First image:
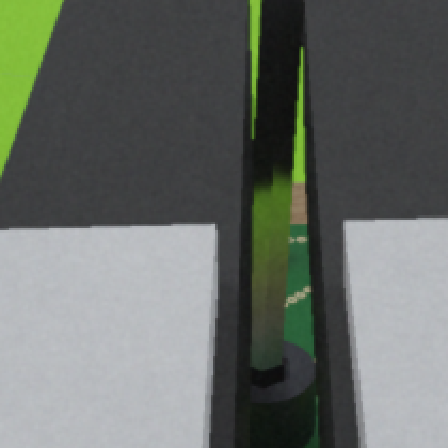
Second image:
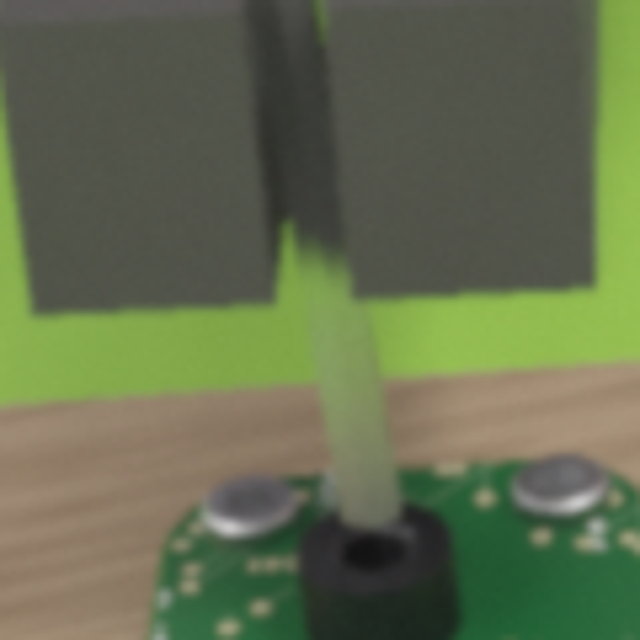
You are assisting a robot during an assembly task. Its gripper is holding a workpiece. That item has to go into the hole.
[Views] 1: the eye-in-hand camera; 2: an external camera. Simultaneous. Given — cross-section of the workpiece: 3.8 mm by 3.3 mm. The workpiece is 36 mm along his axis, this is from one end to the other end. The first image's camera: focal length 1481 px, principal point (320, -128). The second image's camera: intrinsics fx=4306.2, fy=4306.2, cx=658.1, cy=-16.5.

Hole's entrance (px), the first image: (262, 369)
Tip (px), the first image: (261, 358)
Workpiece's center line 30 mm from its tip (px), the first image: (280, 31)
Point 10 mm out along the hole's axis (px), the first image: (262, 264)
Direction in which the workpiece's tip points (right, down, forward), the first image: [-0.06, 0.94, 0.33]
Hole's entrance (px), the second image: (374, 546)
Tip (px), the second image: (372, 513)
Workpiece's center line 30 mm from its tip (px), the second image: (290, 41)
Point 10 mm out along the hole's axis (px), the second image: (355, 398)
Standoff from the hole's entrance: 1.7 mm
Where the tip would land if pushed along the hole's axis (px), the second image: (376, 537)
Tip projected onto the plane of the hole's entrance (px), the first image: (261, 375)
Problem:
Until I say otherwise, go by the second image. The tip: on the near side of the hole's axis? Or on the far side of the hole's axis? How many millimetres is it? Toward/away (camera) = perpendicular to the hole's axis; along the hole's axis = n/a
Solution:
Far side, 0.8 mm
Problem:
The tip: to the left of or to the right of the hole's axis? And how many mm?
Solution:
Right, 0.2 mm
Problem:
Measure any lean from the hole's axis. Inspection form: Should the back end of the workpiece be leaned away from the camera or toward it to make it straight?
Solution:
The back end should be leaned 3.1° toward the camera.
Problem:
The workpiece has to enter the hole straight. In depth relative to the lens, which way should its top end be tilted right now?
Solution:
Toward the lens
